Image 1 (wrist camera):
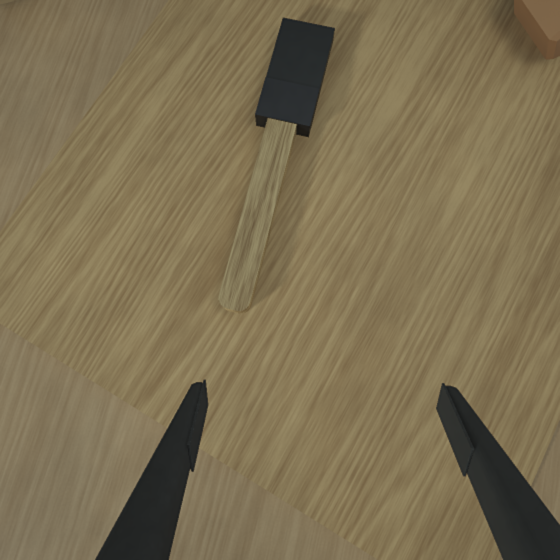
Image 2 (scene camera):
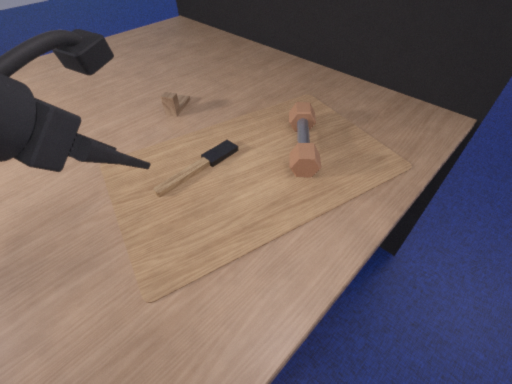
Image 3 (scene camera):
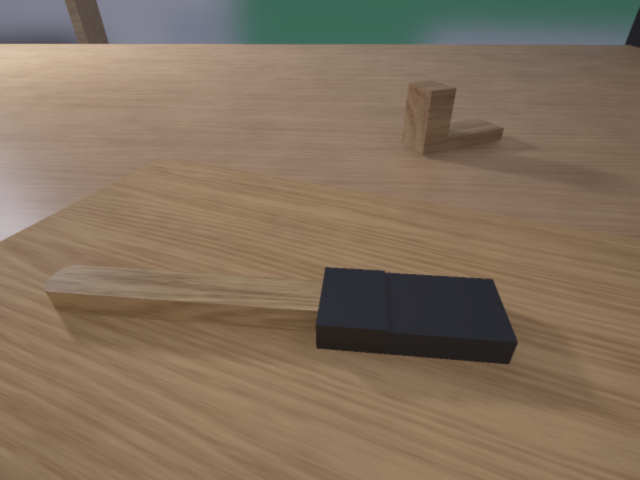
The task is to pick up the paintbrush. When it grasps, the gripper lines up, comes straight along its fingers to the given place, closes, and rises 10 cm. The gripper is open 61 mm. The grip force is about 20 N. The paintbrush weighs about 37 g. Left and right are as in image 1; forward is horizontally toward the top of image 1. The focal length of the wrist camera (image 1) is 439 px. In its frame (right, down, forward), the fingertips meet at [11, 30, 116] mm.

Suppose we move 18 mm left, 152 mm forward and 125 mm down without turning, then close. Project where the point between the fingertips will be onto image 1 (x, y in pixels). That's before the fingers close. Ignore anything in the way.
[271, 127]

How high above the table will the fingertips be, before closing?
8 mm

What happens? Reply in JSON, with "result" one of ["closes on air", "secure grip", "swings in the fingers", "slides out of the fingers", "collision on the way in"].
{"result": "secure grip"}
